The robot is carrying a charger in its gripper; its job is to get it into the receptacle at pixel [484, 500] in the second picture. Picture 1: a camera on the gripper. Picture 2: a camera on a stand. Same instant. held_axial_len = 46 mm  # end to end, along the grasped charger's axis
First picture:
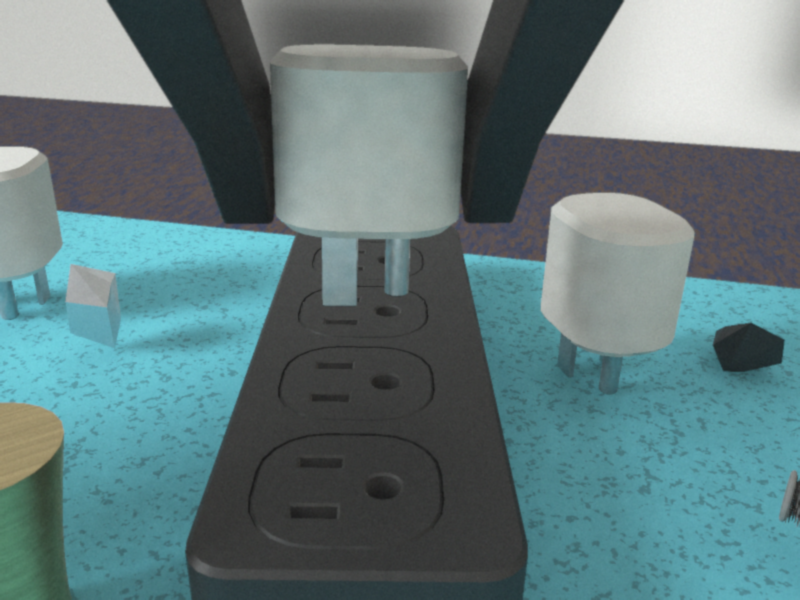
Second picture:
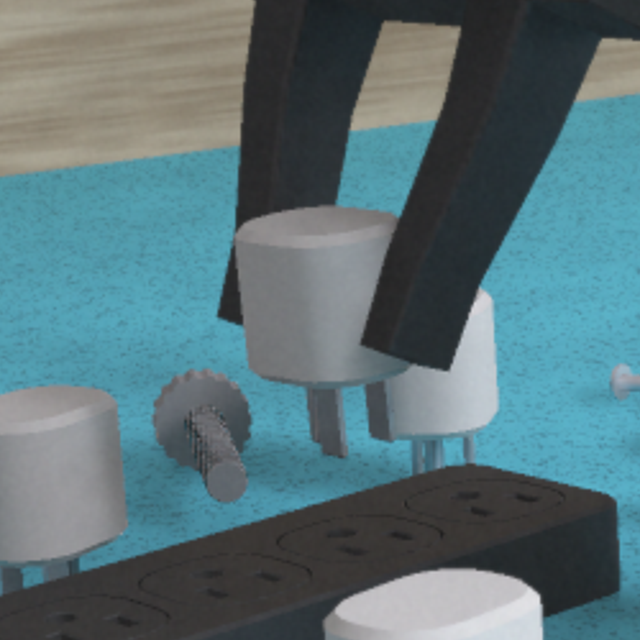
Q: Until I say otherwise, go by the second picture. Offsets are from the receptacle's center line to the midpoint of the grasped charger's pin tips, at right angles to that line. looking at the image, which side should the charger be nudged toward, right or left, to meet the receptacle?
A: right
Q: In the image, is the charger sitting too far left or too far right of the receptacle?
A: Left
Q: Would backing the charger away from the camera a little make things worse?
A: No
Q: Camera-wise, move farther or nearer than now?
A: Farther
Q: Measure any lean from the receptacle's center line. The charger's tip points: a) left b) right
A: b
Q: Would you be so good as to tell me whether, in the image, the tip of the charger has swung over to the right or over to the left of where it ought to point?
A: It has swung 2° over to the right.
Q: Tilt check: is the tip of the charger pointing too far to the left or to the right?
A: right
